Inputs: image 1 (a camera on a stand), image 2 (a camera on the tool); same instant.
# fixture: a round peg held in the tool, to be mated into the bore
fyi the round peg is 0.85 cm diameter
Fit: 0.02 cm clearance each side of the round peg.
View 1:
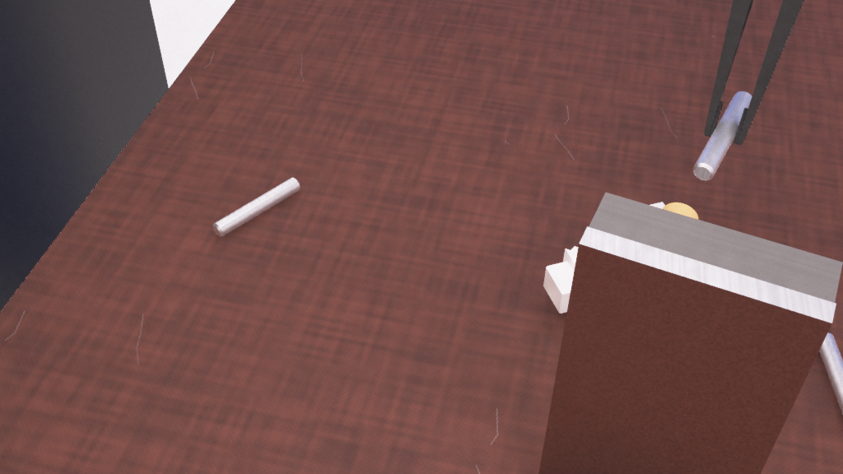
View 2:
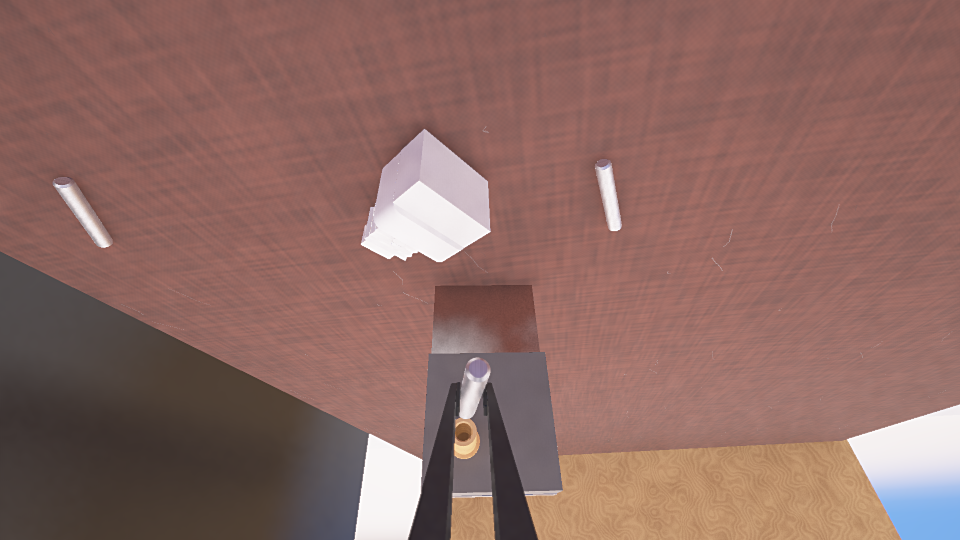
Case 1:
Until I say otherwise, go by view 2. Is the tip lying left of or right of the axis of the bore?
right
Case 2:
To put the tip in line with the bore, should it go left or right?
left
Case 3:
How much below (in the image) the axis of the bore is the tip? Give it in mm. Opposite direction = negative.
-2.7
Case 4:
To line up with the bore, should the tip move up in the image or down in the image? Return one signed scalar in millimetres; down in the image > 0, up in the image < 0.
2.7
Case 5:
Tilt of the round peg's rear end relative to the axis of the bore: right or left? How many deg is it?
right, 5°
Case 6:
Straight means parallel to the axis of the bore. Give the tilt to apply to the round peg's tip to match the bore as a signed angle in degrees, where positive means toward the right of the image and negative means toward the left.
+5°
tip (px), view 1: (702, 173)
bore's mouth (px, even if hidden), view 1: (679, 217)
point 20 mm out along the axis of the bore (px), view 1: (692, 185)
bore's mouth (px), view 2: (463, 431)
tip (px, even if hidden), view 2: (465, 409)
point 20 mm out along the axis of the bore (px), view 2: (462, 422)
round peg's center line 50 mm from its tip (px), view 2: (476, 374)
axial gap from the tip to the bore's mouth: 32.4 mm
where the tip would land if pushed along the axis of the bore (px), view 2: (466, 426)
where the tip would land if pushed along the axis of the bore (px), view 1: (682, 224)
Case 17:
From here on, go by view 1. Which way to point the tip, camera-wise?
Toward the camera.
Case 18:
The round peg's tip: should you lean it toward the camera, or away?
toward
